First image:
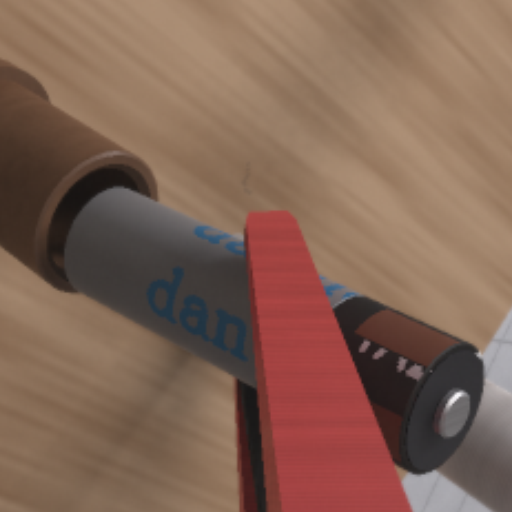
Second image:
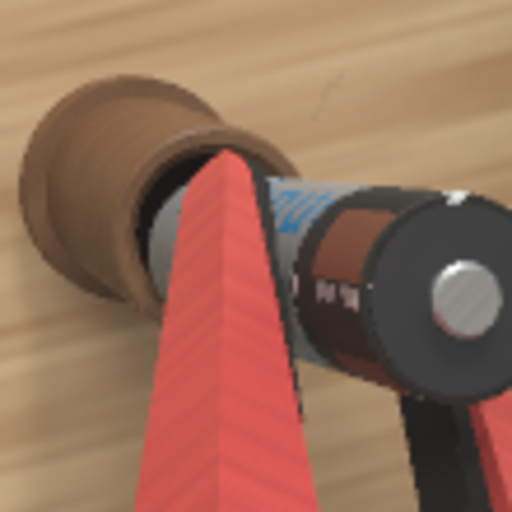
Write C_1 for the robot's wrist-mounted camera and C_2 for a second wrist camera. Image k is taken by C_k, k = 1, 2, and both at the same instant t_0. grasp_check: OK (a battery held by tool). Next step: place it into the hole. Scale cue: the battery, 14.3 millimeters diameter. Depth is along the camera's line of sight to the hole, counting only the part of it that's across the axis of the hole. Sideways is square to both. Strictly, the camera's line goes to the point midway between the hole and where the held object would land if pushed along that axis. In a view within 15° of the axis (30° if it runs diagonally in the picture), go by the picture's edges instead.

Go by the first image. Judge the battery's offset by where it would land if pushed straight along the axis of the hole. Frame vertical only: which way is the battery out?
Toward the bottom
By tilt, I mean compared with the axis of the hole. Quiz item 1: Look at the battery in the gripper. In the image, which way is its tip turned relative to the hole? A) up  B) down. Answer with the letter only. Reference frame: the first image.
B
